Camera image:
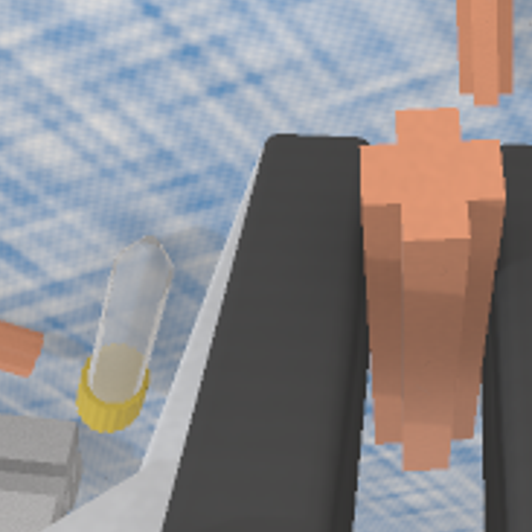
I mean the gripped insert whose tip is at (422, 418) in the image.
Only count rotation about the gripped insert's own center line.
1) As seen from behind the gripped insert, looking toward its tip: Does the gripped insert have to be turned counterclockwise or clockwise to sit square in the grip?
clockwise
